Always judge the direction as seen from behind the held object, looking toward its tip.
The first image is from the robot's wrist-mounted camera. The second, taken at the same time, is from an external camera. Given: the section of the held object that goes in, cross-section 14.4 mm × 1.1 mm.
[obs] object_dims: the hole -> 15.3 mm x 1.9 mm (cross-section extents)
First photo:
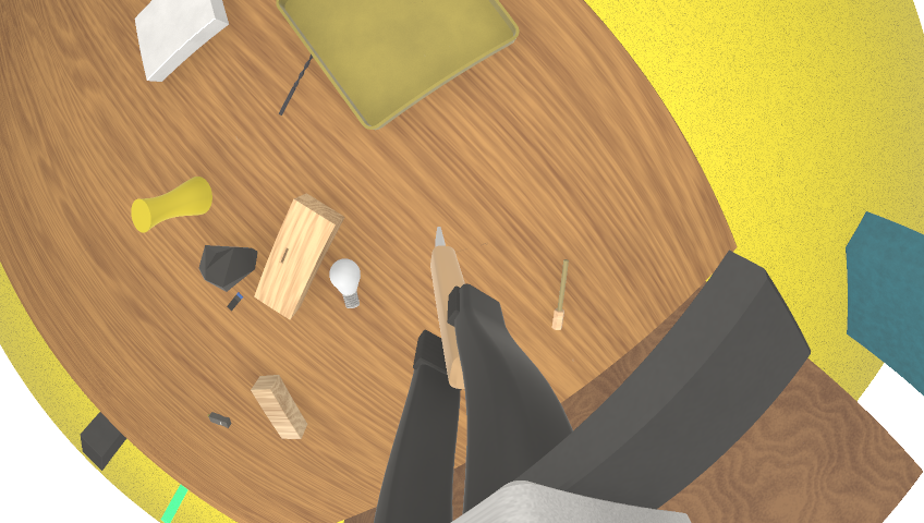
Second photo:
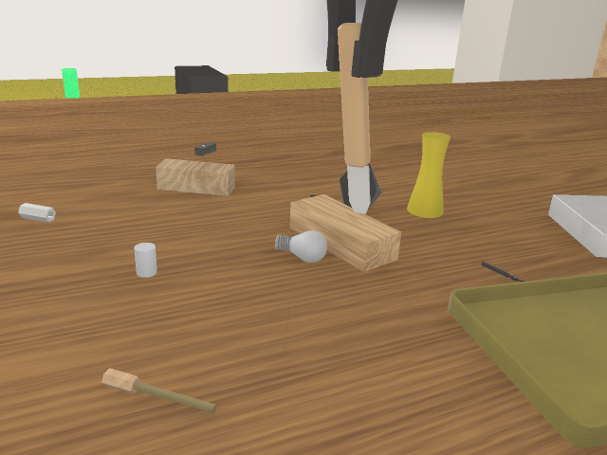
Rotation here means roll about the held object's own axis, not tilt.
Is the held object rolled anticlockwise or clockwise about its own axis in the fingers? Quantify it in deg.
anticlockwise, 24°

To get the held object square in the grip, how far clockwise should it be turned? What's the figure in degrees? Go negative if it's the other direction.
24
